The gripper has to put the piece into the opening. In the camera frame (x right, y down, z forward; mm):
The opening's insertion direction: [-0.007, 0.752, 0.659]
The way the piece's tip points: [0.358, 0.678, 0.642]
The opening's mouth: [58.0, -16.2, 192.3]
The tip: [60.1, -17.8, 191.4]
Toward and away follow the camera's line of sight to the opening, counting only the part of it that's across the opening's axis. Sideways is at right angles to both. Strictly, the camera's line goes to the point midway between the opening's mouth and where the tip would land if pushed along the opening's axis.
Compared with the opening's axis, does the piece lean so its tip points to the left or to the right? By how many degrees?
right, 19.1°

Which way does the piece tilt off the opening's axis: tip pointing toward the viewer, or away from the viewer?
away

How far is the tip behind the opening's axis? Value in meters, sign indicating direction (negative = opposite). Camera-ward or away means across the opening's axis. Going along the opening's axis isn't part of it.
0.0012

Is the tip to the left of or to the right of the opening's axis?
right
